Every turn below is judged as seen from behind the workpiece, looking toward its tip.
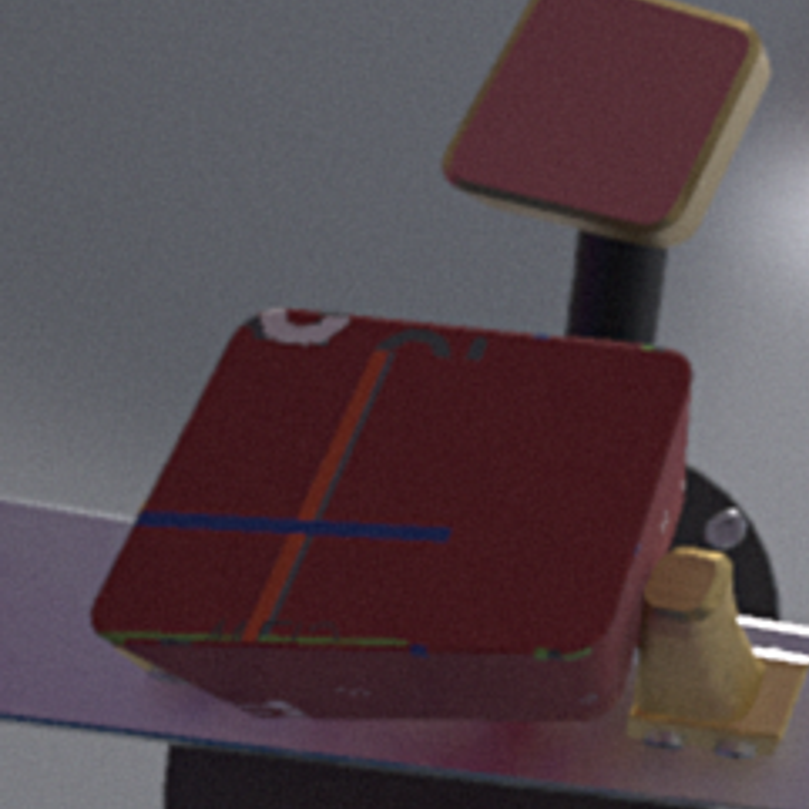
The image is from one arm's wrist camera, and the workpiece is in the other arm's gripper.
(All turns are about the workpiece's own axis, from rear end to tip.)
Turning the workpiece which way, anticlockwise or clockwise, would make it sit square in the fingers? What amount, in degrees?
7° anticlockwise
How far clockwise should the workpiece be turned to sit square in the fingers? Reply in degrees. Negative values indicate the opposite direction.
-7
